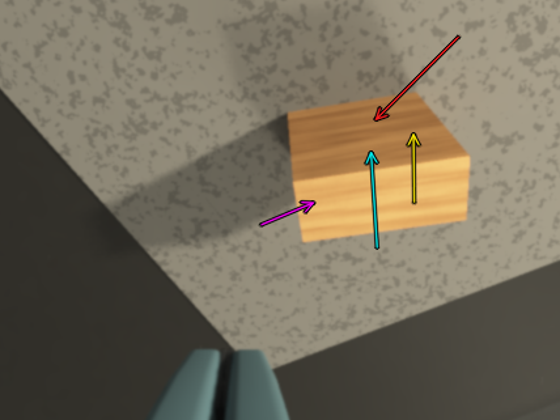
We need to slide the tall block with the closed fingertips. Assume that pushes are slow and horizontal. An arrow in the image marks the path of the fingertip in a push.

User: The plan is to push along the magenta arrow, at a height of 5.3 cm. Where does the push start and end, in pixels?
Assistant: From (261, 224) to (313, 202)

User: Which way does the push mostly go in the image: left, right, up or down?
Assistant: right

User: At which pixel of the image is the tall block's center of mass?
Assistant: (365, 159)

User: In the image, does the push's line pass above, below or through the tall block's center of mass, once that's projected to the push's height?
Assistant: Through it

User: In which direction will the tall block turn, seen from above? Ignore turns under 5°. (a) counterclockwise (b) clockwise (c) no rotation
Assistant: c
